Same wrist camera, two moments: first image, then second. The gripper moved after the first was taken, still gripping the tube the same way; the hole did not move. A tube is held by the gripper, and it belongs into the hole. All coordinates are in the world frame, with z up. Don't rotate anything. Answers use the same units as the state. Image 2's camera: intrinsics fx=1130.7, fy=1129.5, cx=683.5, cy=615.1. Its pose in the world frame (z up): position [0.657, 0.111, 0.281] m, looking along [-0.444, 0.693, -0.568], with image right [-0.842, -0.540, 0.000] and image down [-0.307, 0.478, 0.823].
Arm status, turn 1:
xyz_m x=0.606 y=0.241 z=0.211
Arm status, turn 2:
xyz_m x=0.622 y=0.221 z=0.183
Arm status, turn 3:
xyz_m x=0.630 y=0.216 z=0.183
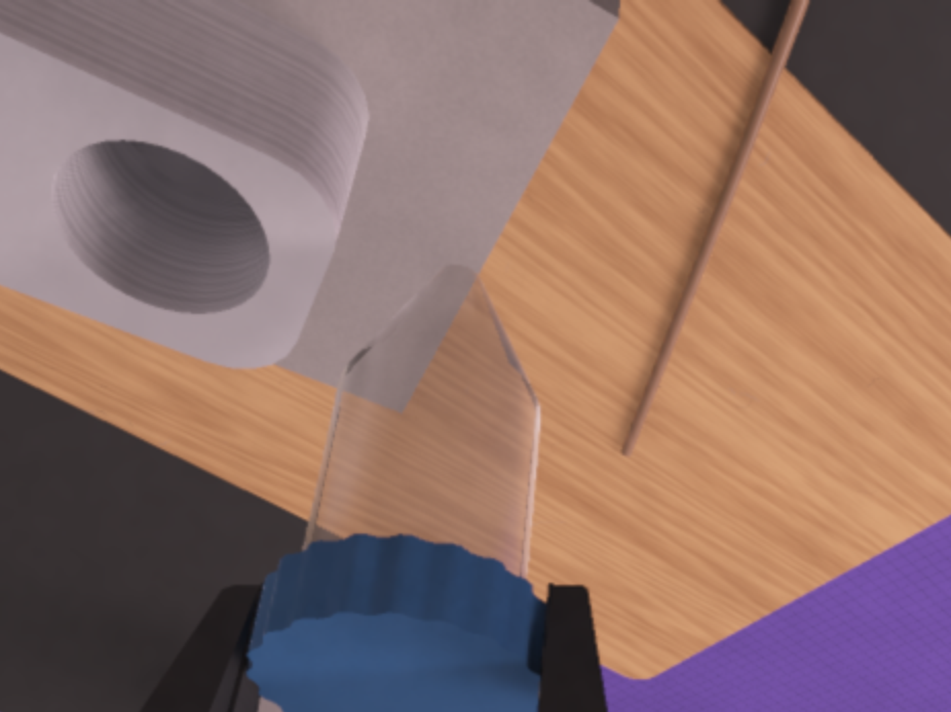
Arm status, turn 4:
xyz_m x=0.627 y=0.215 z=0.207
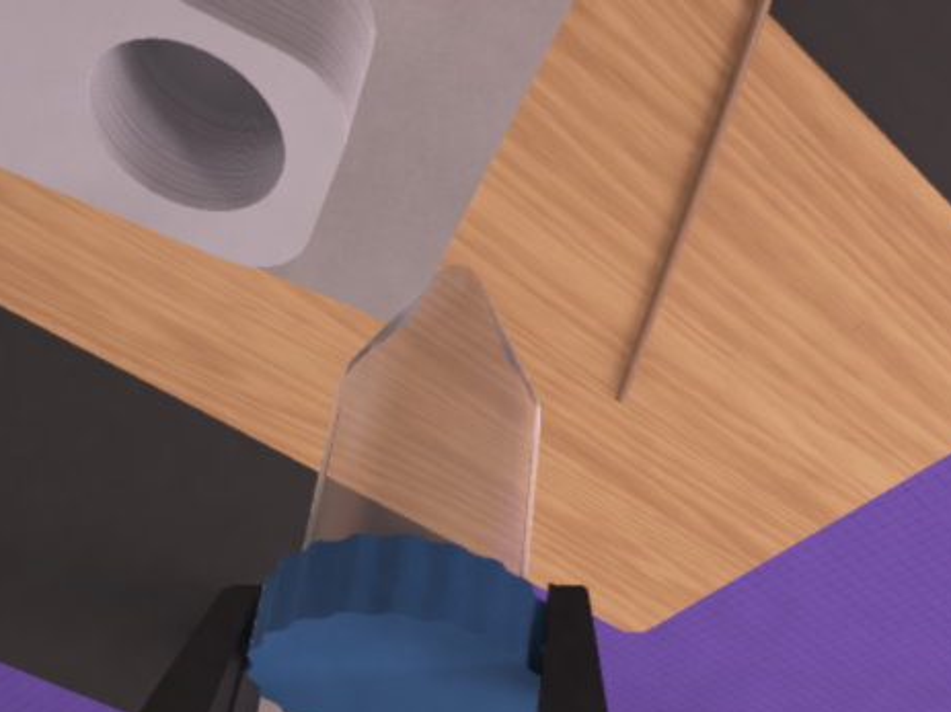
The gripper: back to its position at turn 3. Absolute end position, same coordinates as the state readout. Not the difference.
x=0.630 y=0.216 z=0.183
